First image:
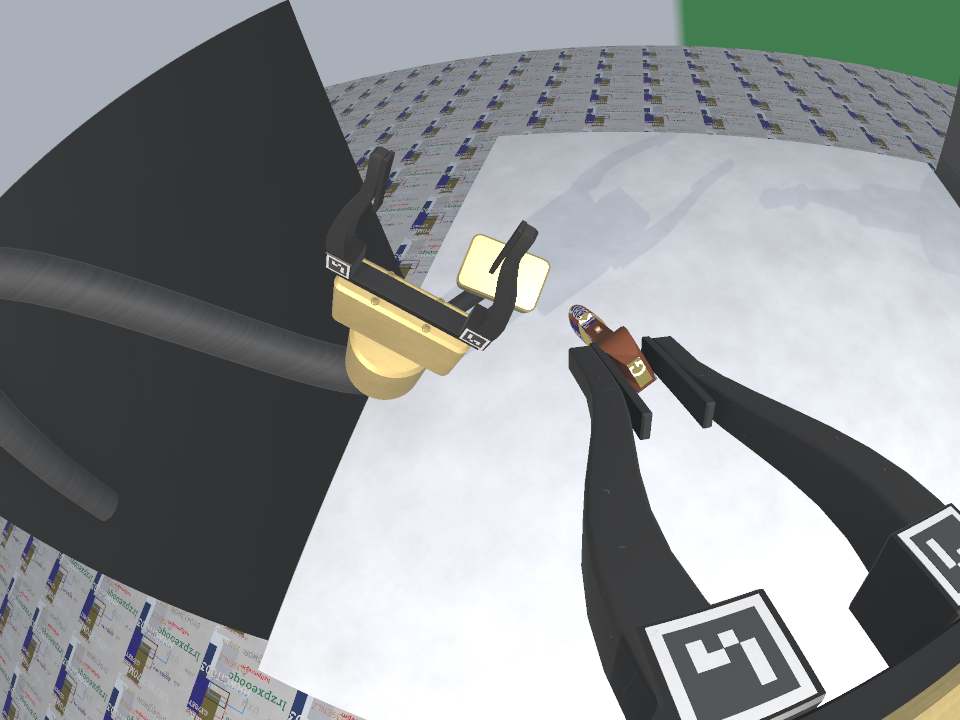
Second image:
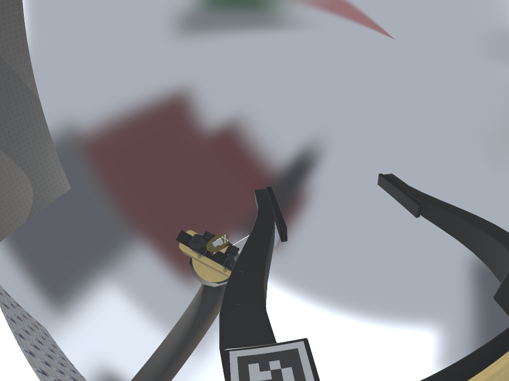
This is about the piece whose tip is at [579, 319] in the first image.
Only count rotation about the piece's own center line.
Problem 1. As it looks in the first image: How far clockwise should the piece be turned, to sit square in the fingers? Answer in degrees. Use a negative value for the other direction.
31
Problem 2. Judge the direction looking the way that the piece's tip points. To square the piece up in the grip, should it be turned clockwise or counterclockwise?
Clockwise
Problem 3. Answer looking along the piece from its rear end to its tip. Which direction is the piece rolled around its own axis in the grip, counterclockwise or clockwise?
Counterclockwise
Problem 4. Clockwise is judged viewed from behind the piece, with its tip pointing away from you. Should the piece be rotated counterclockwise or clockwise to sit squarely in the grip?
Clockwise
